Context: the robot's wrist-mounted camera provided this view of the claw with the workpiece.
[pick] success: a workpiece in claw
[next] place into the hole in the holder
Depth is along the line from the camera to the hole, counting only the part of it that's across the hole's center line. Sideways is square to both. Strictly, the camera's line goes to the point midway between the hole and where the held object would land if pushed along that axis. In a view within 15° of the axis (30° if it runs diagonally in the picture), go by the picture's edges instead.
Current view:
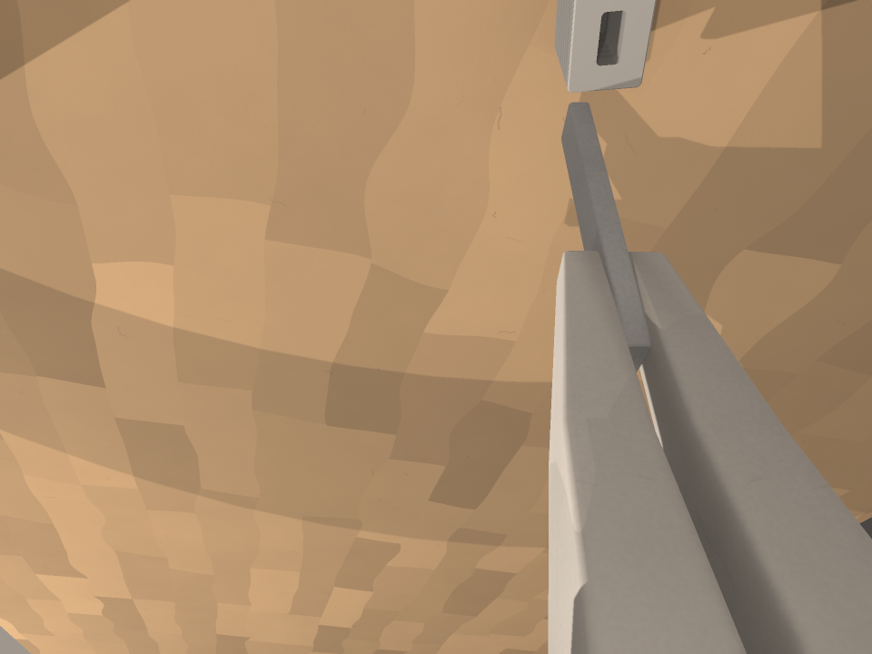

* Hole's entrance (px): x=610, y=39
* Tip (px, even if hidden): x=574, y=121
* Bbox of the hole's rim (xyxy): [595, 10, 626, 66]
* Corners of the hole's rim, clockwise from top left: x=601, y=12, x=626, y=10, x=619, y=64, x=595, y=66
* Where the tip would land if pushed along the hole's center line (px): x=574, y=119

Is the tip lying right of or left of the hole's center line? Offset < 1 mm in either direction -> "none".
Left

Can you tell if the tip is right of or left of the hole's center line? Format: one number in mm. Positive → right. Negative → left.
-14.9

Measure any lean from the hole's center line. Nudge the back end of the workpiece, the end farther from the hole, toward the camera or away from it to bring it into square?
Toward the camera

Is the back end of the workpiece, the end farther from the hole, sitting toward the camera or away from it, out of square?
Away from it

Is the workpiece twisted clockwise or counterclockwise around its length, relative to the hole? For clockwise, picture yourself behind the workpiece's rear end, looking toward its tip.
Clockwise

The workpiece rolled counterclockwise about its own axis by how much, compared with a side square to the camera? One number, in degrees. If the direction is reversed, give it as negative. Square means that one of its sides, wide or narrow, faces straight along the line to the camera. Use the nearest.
-22.2

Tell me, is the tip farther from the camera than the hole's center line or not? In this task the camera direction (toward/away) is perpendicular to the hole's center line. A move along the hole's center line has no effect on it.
Yes
